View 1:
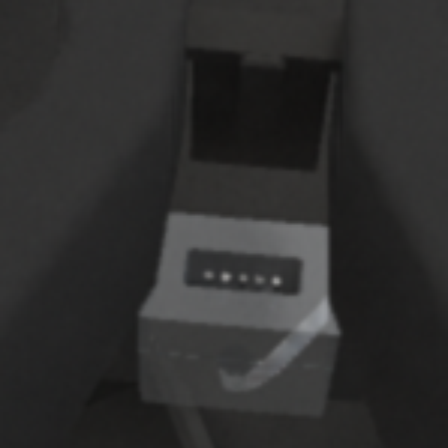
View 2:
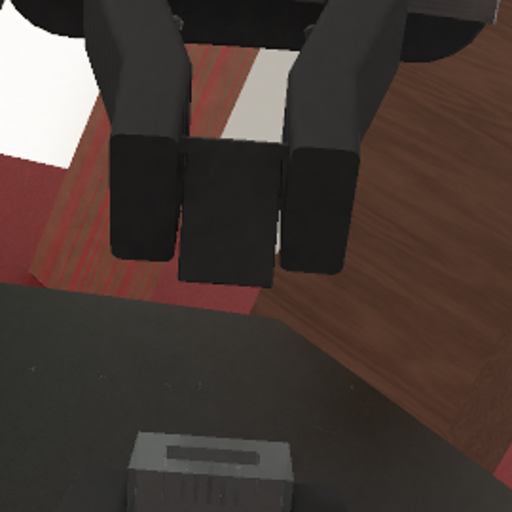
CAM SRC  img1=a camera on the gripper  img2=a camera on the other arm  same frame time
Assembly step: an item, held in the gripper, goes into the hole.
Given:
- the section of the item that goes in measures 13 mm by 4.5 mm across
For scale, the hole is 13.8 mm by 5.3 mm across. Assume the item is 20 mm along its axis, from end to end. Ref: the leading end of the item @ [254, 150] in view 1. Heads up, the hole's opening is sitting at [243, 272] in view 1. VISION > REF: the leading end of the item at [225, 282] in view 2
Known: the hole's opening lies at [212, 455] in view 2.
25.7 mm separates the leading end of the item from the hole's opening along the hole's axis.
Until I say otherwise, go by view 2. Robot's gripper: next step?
It's lined up and straight, so push it straight in.
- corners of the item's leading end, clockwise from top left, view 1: [193, 127], [318, 138], [316, 173], [189, 162]
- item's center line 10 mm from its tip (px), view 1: [259, 93]
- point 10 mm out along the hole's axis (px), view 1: [247, 228]
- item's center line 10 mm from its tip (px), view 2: [230, 210]
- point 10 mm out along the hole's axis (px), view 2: [217, 390]
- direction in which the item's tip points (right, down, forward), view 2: [-0.07, 0.95, 0.31]
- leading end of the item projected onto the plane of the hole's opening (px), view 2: [212, 455]
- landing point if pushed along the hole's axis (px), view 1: [243, 272]
